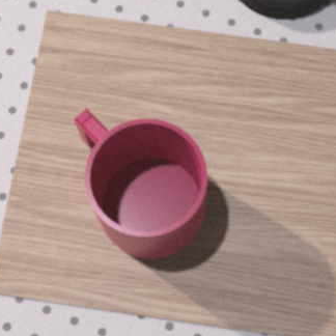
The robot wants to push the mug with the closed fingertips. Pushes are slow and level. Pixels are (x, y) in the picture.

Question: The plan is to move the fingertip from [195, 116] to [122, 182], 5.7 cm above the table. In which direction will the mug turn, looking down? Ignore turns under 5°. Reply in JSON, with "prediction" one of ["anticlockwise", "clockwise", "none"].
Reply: {"prediction": "anticlockwise"}
